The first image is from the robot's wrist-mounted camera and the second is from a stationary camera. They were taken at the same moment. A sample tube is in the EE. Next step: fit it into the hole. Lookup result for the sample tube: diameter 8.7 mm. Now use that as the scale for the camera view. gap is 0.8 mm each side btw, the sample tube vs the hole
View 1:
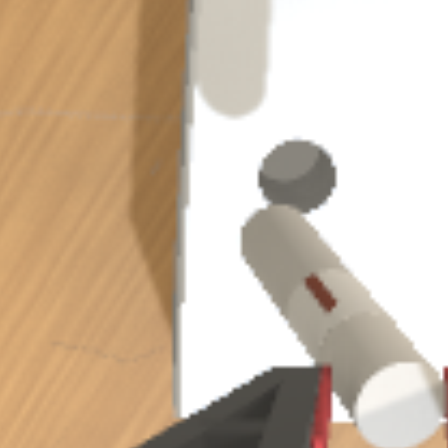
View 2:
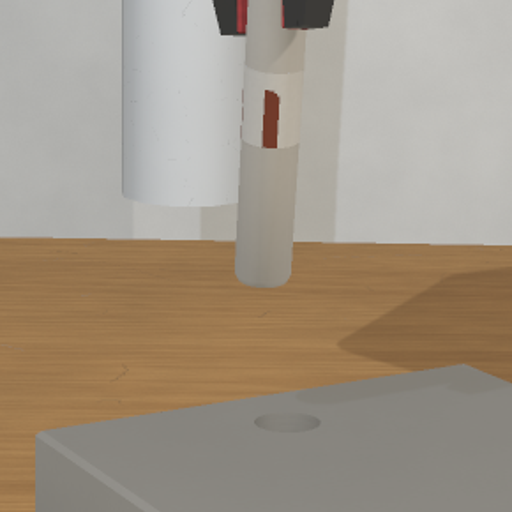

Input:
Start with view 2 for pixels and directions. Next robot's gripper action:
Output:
Swing the sample tube's tail end 2° to the left and 11° away from the viewer, pivoting on its tip. Shift the sample tube 4.3 mm to the right and 2.9 mm toward the viewer. Then push it straight in.
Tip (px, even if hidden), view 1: [273, 236]
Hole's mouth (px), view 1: [297, 177]
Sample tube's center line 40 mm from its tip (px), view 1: [382, 380]
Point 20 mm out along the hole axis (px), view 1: [312, 214]
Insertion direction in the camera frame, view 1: [-0.15, -0.39, 0.91]
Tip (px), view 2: [262, 277]
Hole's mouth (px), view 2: [287, 422]
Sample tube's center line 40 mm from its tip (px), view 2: [276, 25]
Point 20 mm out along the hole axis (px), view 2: [290, 297]
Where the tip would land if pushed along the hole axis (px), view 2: [259, 416]
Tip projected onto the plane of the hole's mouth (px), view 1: [260, 192]
